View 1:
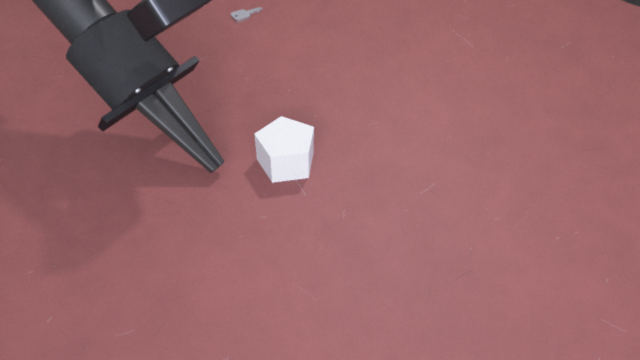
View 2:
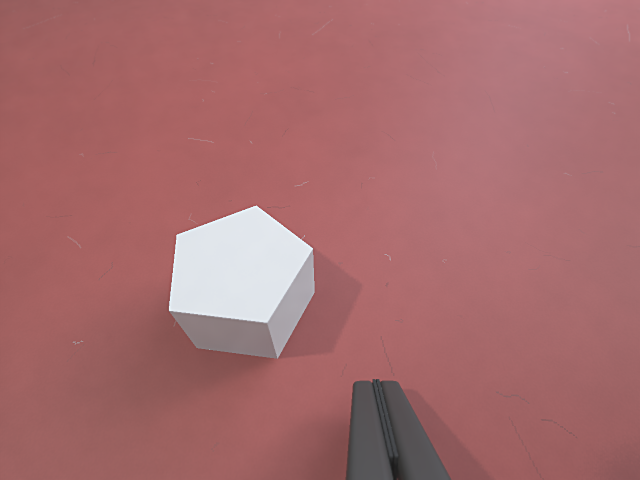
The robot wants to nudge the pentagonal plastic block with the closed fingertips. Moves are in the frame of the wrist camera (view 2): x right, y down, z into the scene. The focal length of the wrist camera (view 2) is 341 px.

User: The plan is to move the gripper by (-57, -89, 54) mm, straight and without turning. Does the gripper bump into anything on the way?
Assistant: Yes
